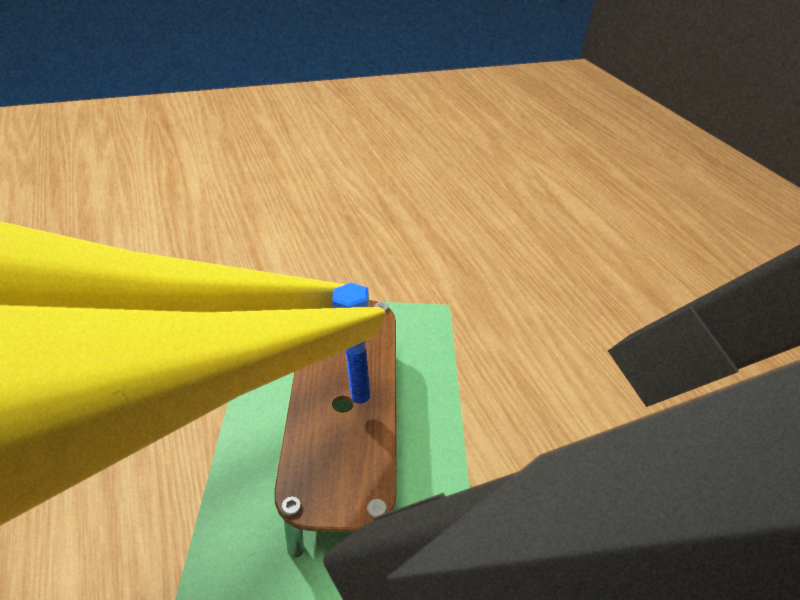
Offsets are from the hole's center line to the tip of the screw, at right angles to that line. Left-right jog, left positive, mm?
5.6 mm

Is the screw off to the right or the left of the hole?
It's off to the right.

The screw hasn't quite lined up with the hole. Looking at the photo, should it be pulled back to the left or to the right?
It should be pulled back to the left.

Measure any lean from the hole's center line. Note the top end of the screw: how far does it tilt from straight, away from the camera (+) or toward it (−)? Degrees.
5°

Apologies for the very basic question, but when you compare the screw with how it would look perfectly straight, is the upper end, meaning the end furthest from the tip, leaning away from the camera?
Yes

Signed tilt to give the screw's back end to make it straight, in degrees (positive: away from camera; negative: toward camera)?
-5°

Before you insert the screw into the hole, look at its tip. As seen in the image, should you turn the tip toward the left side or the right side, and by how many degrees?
The left side, 5 degrees

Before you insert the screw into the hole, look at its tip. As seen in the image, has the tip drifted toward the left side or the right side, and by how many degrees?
The right side, 5 degrees

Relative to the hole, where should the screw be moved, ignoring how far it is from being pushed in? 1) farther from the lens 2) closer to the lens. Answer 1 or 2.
1

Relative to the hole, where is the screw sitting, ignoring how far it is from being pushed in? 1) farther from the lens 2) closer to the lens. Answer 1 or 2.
2
